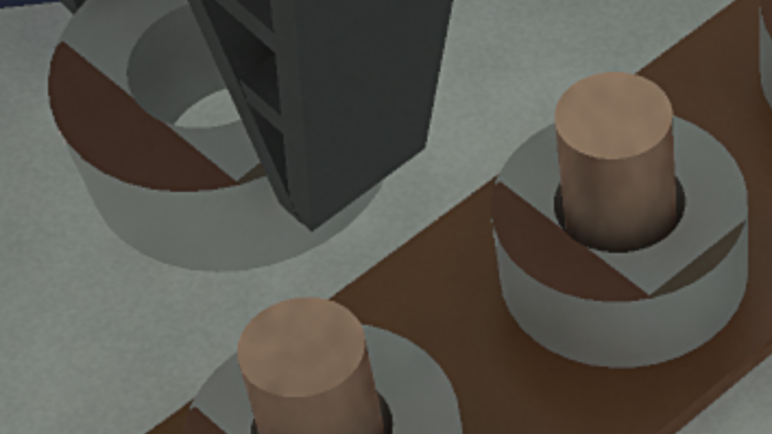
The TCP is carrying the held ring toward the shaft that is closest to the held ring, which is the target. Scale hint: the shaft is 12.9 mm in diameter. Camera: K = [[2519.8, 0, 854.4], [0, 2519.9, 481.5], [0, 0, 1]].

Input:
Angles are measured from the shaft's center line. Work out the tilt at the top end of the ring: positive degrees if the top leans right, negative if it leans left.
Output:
-5°
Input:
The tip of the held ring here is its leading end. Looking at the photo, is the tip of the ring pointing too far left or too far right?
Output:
It's pointing too far right.
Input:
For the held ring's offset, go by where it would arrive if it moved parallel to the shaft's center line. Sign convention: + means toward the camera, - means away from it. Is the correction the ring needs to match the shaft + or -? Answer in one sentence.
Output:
The correction is +.
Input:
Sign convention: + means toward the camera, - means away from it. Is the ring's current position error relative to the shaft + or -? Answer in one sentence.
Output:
The error is -.
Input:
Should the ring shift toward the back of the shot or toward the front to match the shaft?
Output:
Toward the front
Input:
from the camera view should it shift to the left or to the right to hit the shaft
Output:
to the right
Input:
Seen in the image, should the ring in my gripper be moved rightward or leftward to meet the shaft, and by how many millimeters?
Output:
Rightward, 0.8 mm
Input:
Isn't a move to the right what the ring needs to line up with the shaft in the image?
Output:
Yes
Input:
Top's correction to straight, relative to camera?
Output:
3° away from the camera.
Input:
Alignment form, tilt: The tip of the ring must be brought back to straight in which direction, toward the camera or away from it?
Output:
The tip must be brought back 3° toward the camera.
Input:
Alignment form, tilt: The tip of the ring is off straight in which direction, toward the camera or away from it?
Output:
The tip is off straight by 3° away from the camera.
